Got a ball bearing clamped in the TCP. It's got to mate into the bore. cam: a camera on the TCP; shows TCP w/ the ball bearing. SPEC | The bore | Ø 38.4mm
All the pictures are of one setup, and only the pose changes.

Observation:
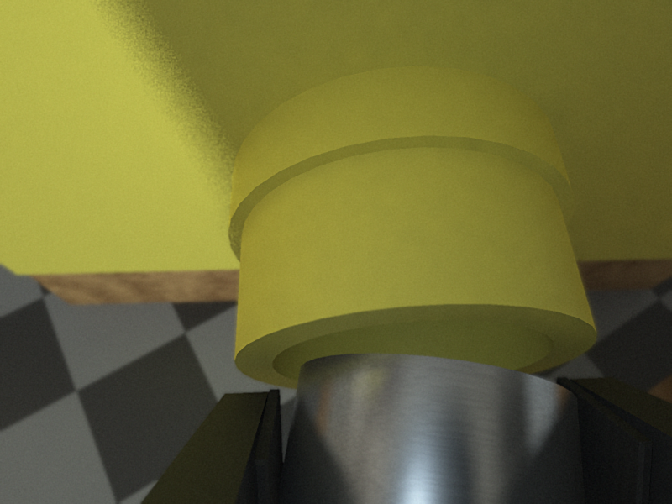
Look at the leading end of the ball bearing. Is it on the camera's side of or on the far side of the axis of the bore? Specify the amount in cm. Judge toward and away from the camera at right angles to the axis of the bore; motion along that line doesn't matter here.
Far side, 0.27 cm
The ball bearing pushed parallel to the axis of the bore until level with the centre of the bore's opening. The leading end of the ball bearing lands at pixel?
[426, 365]
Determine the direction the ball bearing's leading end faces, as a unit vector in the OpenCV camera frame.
[0.15, -0.89, 0.44]
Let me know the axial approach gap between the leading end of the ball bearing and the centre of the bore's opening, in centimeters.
0.36 cm

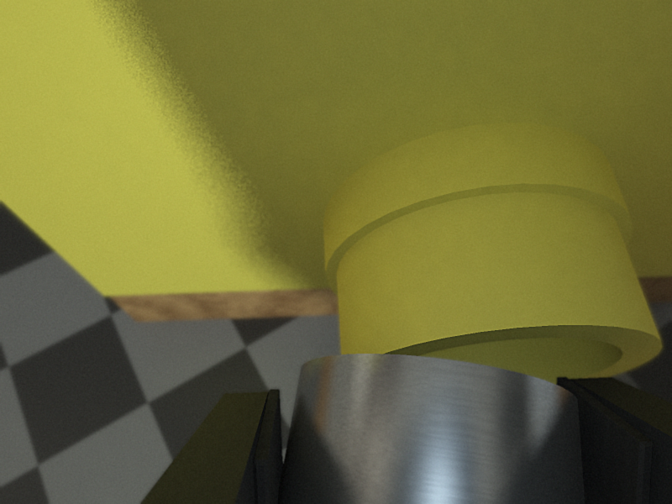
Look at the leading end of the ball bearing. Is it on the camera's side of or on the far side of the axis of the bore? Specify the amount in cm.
Camera's side, 1.15 cm
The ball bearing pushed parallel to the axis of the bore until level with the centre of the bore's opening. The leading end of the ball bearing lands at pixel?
[426, 363]
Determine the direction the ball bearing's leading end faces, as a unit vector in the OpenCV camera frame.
[0.15, -0.89, 0.43]
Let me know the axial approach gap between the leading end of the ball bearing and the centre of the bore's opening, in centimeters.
0.39 cm
